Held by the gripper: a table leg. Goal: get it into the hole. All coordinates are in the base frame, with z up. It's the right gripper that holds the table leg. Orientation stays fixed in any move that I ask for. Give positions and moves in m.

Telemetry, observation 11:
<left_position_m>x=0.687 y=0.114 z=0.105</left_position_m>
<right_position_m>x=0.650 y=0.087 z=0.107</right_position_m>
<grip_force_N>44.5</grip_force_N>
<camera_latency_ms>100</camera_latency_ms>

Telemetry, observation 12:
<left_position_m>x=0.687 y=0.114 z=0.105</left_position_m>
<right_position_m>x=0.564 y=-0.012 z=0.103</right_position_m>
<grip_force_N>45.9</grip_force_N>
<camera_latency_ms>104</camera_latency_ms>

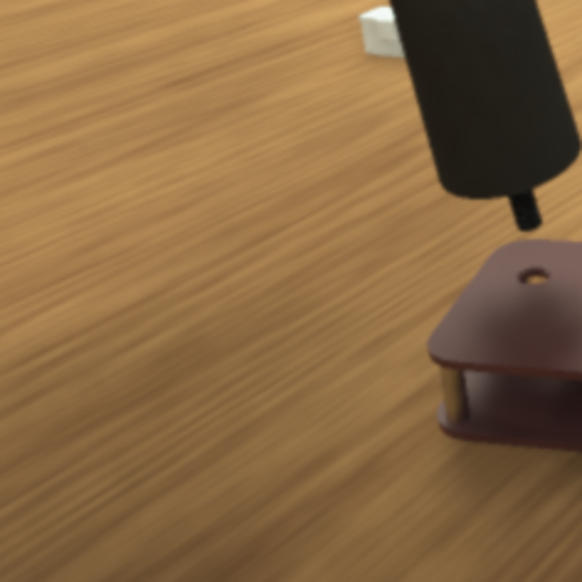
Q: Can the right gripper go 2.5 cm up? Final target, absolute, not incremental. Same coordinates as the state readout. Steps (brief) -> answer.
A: Now at x=0.564 y=-0.012 z=0.103
Move by x=0.000 y=0.000 z=0.025
x: 0.564 + 0.000 = 0.564
y: -0.012 + 0.000 = -0.012
z: 0.103 + 0.025 = 0.128
So: x=0.564 y=-0.012 z=0.128
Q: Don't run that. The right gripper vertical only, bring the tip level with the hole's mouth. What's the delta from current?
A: x=0.000 y=0.000 z=-0.012
